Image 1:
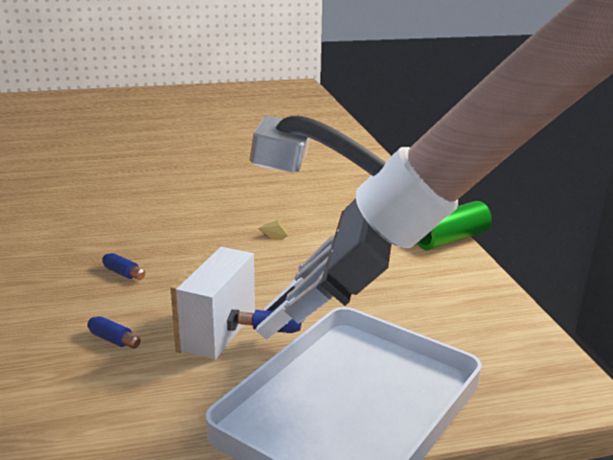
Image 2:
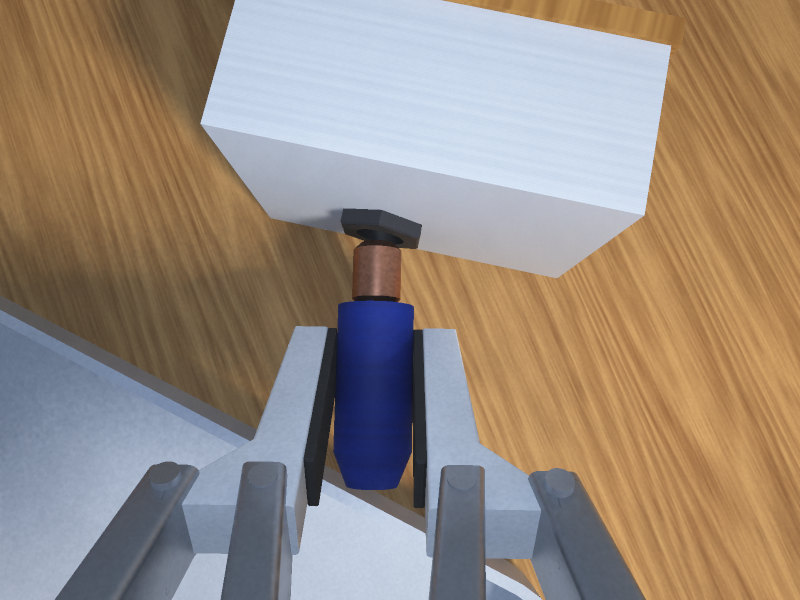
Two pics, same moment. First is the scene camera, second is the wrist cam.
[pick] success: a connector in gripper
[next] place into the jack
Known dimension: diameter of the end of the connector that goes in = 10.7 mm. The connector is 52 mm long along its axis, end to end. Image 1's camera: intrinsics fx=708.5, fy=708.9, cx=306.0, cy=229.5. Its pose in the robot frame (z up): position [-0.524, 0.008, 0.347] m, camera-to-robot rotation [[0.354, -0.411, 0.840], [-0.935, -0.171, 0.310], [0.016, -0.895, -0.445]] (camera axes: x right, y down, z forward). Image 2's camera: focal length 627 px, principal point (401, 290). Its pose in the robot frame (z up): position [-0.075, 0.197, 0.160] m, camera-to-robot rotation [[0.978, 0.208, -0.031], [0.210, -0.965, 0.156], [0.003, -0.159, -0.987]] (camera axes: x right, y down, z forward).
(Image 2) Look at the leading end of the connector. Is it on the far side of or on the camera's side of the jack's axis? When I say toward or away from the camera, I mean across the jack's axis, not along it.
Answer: camera's side
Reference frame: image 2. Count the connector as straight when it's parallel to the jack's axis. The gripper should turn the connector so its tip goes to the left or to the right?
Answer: So the tip goes to the right.
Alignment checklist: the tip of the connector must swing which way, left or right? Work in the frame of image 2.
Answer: right
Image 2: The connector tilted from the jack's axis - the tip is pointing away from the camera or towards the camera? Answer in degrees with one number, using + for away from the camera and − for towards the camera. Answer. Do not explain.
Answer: 1
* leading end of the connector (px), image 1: (238, 317)
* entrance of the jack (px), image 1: (235, 320)
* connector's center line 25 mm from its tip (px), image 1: (268, 320)
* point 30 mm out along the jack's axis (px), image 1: (268, 328)
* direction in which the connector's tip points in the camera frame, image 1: [-0.99, -0.09, 0.14]
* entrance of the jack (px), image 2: (379, 236)
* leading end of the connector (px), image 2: (377, 244)
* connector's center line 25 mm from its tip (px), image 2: (374, 356)
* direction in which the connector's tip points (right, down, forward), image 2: [0.02, -0.99, 0.16]
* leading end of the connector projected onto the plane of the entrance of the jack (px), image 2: (380, 233)
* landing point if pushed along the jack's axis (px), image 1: (235, 317)
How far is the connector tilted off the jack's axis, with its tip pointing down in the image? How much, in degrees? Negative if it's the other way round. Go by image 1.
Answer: 7
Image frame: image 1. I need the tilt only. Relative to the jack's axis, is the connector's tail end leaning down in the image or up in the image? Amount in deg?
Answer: 7° up
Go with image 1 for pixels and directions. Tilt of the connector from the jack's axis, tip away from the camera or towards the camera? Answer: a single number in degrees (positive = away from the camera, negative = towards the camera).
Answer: -9
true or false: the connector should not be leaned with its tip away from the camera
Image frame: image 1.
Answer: false
